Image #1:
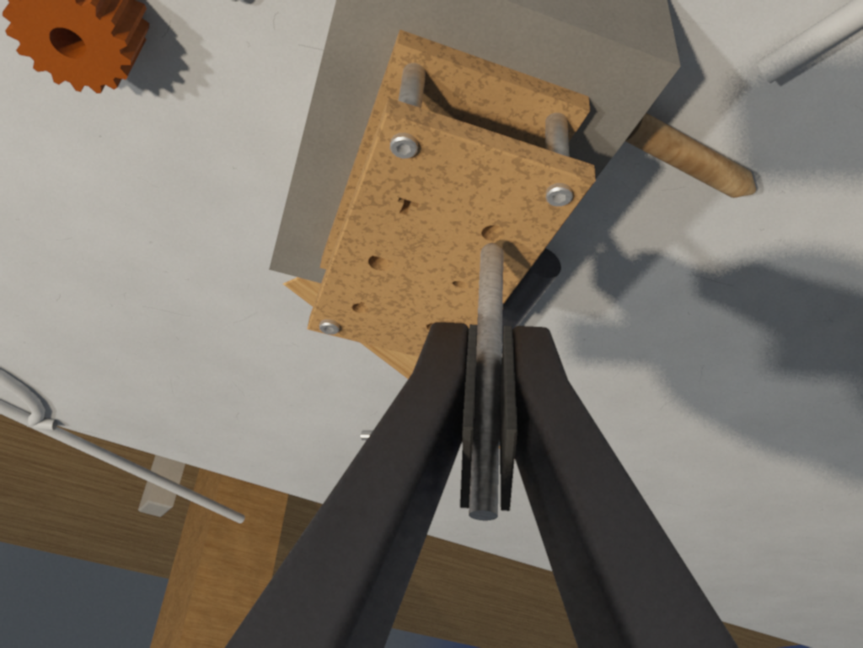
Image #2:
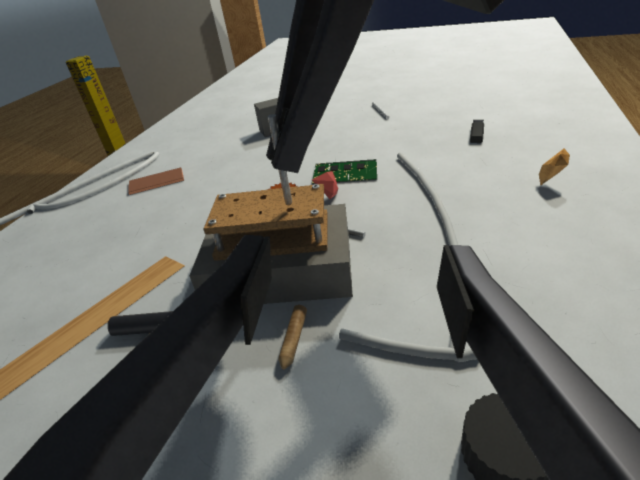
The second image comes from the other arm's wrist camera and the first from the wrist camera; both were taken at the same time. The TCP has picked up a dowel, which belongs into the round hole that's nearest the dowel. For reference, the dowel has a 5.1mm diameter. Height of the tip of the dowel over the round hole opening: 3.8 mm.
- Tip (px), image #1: [492, 245]
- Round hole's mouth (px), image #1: [493, 233]
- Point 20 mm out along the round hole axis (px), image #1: [490, 304]
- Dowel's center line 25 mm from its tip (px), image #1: [489, 338]
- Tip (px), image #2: [289, 204]
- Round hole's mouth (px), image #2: [290, 209]
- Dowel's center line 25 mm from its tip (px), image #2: [282, 171]
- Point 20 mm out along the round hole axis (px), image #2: [285, 183]
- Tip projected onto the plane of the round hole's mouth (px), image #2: [290, 209]
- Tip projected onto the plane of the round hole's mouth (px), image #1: [492, 233]
